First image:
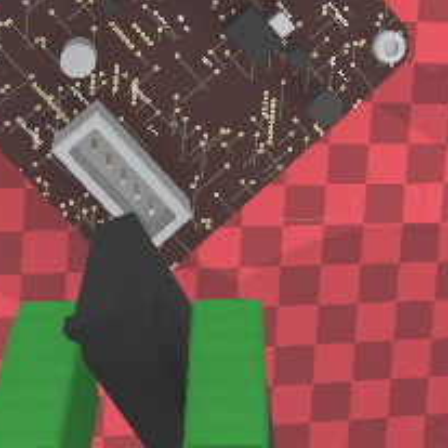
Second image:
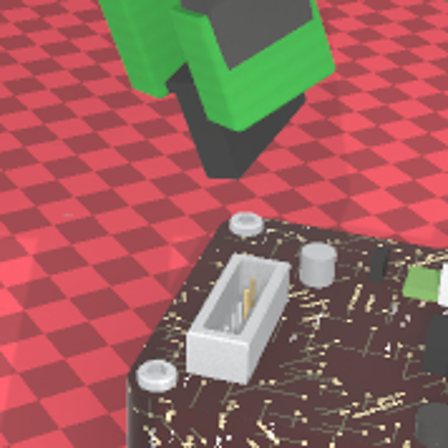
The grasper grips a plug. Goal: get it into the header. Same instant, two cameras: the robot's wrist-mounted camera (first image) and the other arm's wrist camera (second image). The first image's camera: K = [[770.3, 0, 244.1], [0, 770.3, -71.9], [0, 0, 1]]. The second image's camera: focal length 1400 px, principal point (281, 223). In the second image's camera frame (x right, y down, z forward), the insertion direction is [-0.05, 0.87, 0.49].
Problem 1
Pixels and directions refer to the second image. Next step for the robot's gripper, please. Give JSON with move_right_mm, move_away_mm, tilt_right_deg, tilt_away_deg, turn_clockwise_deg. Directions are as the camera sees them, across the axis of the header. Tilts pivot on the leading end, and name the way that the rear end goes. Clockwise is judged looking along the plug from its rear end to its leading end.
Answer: {"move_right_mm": -1.7, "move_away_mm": 3.0, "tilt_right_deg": 19, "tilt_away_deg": 3, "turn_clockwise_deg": -15}
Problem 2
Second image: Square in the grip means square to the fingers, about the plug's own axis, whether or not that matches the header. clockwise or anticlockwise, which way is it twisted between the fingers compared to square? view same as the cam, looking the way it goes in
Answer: anticlockwise
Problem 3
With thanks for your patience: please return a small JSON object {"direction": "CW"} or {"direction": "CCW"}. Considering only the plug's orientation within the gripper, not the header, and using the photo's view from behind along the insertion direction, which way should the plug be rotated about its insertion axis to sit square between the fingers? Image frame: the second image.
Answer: {"direction": "CW"}
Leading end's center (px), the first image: (149, 274)
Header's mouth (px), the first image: (123, 184)
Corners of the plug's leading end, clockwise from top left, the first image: (92, 223), (134, 209), (202, 321), (163, 334)
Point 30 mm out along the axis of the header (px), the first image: (125, 264)
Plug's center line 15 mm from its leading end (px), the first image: (137, 363)
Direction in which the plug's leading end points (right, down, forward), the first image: [-0.01, -0.37, 0.93]
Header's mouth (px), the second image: (240, 295)
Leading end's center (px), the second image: (258, 138)
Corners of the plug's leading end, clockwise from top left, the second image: (275, 100), (308, 100), (239, 180), (205, 179)
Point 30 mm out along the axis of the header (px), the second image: (247, 145)
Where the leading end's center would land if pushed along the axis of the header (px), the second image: (250, 305)
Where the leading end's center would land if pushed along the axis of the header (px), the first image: (141, 185)
